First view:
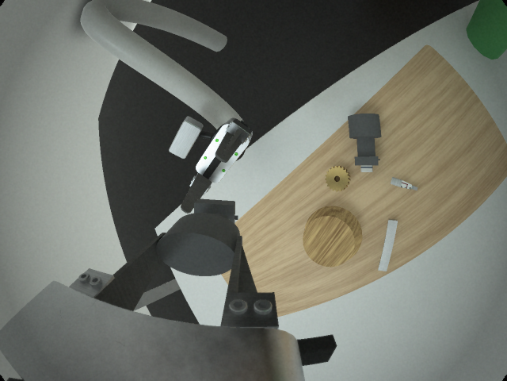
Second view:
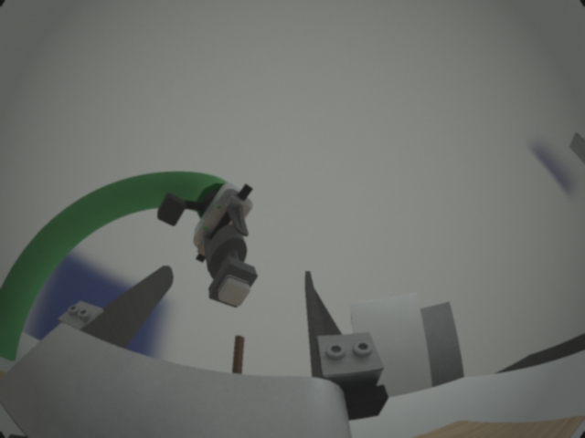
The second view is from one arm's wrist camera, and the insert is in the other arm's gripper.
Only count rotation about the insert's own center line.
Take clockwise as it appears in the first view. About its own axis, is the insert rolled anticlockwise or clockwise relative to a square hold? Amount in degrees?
3.4° clockwise
